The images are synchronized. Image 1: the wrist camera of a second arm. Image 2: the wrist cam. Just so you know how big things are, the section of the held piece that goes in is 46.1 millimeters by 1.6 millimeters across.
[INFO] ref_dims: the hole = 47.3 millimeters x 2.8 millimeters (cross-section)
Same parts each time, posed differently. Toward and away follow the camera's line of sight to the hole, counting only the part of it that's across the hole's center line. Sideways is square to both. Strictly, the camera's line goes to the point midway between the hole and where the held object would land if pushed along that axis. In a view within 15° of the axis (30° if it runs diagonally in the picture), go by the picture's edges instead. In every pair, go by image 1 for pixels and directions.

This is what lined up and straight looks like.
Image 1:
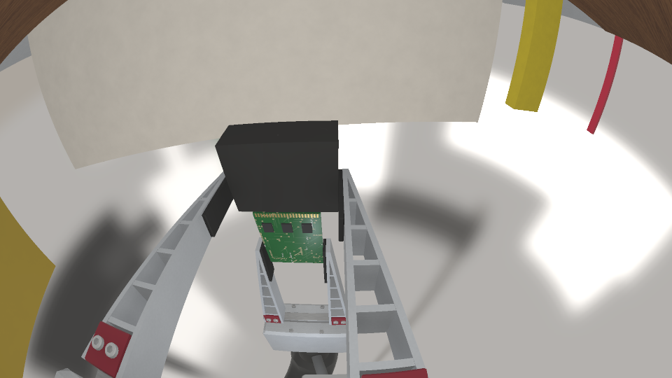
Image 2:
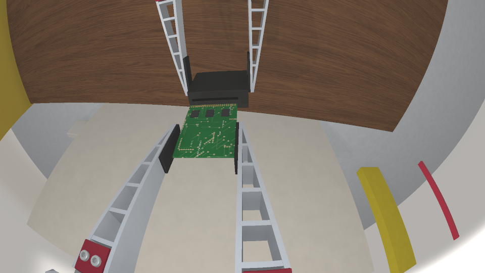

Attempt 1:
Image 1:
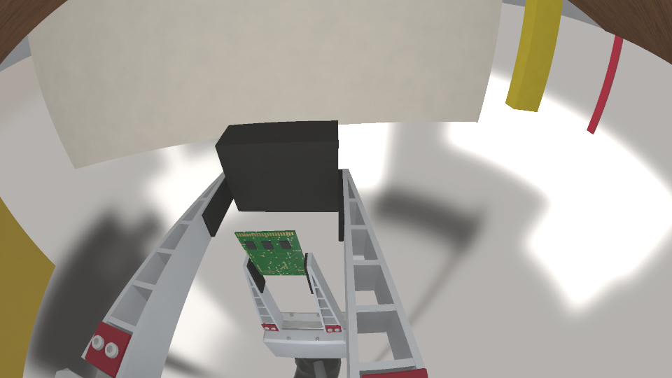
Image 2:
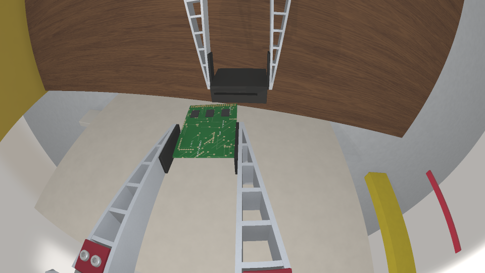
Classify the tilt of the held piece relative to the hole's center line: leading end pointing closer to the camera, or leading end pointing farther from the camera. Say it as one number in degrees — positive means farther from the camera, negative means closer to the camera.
2
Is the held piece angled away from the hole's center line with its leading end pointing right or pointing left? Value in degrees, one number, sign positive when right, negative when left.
-4
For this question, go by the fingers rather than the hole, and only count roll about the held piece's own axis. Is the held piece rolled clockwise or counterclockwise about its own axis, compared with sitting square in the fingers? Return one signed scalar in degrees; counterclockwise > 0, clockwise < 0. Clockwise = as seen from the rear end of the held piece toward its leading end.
0
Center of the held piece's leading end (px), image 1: (263, 231)
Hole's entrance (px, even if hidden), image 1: (283, 201)

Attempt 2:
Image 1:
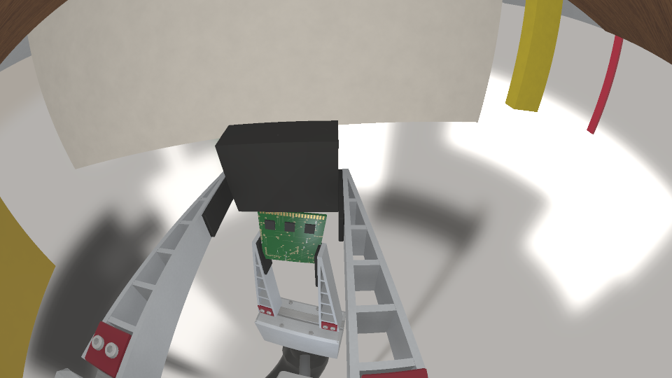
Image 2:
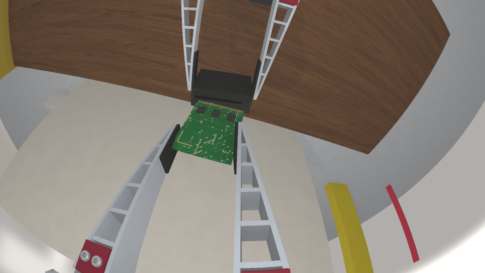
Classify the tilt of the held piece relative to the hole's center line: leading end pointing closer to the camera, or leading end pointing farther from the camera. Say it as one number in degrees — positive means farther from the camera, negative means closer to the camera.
-3
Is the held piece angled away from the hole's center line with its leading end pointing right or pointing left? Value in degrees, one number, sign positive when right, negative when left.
9
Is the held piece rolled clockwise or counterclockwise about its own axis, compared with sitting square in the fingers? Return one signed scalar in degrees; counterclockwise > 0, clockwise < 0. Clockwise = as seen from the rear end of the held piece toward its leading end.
-13
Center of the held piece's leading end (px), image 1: (292, 211)
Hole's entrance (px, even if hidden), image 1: (283, 201)

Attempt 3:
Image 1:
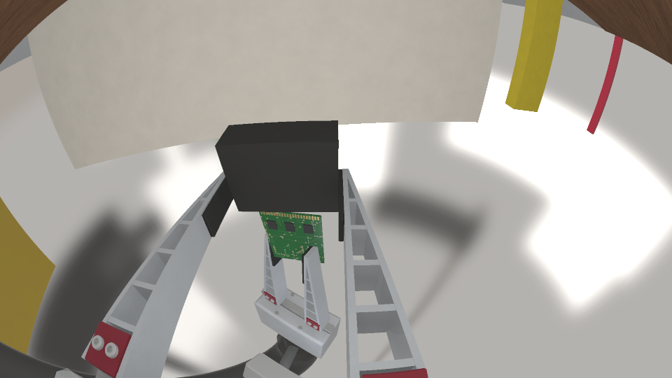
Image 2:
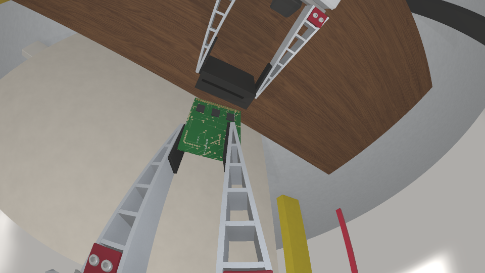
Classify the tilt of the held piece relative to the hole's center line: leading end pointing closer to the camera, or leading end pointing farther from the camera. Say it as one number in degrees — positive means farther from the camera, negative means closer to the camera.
0
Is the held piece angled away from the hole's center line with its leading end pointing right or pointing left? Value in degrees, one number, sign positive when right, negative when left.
0
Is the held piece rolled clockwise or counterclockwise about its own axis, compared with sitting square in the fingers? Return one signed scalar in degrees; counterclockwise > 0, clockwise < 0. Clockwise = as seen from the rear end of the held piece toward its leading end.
-23
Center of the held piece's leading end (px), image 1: (288, 212)
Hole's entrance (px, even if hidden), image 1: (283, 201)
